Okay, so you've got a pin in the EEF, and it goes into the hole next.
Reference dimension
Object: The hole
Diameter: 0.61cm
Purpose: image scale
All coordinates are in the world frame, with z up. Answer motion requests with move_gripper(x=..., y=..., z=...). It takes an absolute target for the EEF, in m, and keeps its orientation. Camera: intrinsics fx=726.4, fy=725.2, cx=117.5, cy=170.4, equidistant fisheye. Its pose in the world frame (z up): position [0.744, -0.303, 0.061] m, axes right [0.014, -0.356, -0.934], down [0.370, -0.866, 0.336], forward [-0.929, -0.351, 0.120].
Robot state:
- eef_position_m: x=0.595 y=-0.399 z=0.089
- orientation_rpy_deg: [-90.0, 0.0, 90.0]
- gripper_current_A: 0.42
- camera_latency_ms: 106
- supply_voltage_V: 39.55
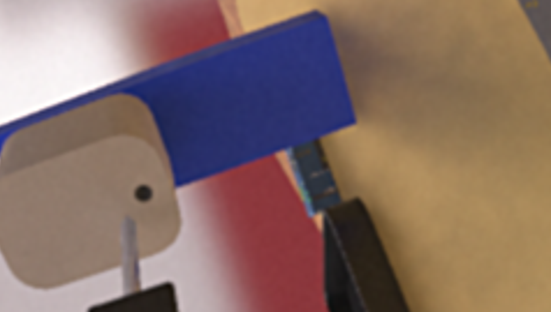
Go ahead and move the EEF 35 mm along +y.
move_gripper(x=0.595, y=-0.364, z=0.089)

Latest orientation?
[-90.0, 0.0, 90.0]
